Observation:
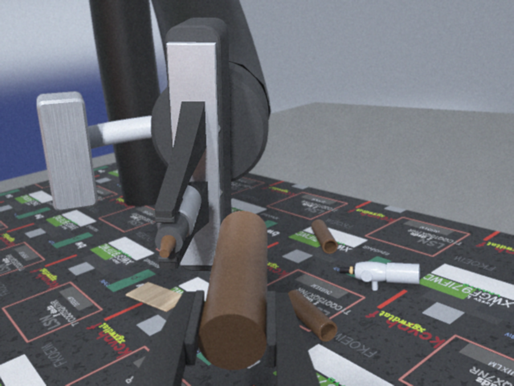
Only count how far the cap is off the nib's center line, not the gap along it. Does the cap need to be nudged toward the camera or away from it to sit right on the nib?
Away from it

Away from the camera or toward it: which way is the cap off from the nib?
toward

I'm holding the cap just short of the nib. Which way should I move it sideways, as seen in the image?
Left.

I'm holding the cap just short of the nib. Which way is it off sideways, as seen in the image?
Right.
